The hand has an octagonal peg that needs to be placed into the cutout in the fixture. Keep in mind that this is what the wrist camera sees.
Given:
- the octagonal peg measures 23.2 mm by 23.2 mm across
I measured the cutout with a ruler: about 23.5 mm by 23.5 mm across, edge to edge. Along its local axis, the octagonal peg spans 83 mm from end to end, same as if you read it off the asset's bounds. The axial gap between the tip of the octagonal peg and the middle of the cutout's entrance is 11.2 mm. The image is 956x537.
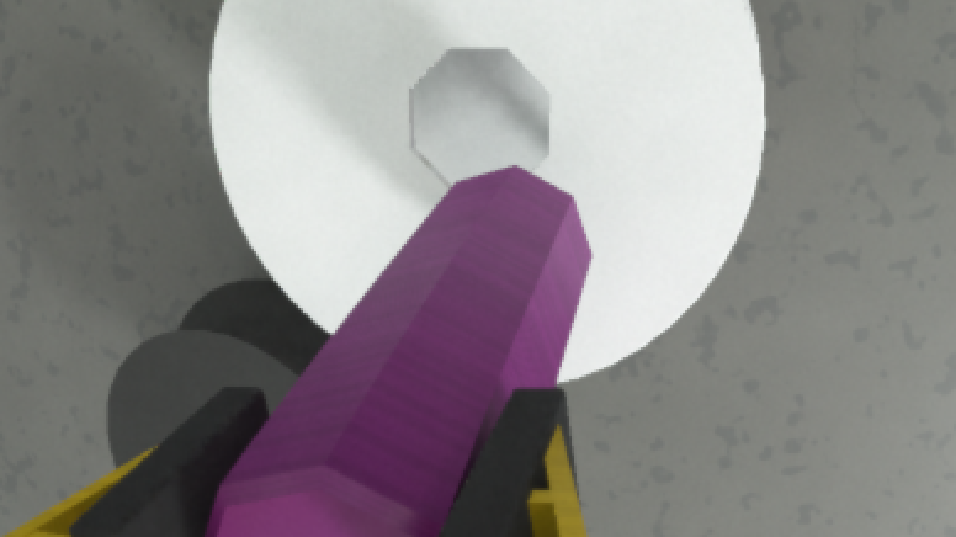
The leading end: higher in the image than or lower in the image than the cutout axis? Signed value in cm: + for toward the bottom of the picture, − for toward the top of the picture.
+1.66
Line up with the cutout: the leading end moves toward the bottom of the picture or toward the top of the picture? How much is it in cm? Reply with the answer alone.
1.66 cm up
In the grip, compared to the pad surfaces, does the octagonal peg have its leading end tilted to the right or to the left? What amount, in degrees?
2 degrees left
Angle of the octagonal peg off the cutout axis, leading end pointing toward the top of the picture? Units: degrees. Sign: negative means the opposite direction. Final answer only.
+2
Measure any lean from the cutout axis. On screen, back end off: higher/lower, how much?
Lower, 2°
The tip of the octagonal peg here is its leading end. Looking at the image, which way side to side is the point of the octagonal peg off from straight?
Left
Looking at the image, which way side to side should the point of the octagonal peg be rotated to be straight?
Right
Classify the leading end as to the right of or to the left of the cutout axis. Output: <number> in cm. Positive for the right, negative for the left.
+0.69
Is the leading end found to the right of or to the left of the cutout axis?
right
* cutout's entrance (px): [478, 121]
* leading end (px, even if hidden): [511, 242]
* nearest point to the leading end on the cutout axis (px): [458, 136]
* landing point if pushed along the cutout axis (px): [527, 221]
